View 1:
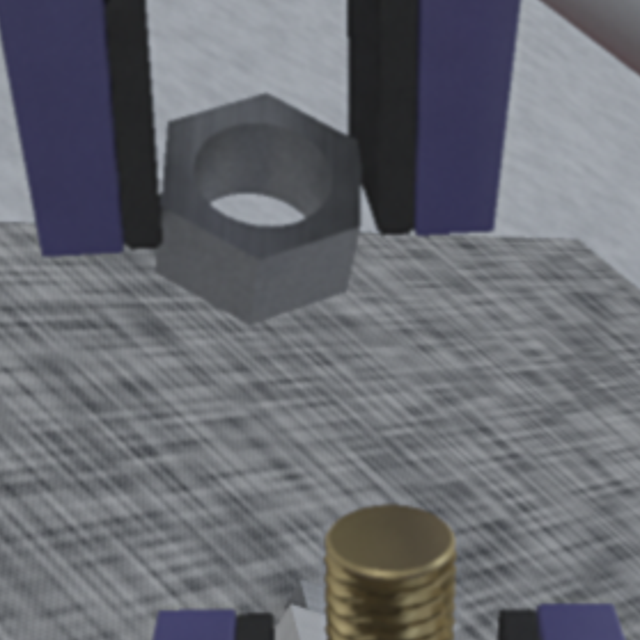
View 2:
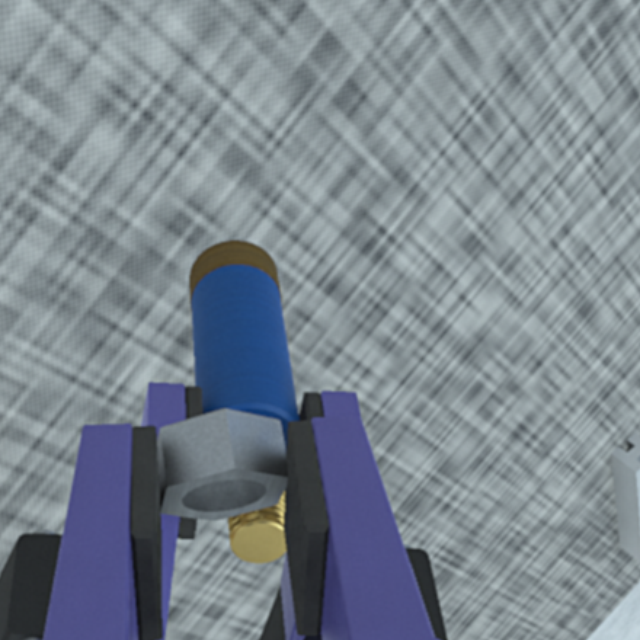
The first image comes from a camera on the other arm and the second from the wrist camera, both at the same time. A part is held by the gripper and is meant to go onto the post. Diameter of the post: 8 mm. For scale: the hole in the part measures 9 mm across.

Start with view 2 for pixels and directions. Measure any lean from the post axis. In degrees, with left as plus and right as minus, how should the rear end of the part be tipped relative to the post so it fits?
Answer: +3.8°
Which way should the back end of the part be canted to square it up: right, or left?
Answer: It should be canted left.
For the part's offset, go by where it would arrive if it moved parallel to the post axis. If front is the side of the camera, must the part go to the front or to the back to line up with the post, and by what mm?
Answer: To the back, 25.5 mm.
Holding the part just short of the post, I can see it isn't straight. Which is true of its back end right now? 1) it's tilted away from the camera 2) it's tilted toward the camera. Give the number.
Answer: 1
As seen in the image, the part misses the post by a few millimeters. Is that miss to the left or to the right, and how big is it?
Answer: To the left, 4.1 mm
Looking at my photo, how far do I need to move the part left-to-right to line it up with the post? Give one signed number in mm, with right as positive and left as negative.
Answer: +4.1 mm
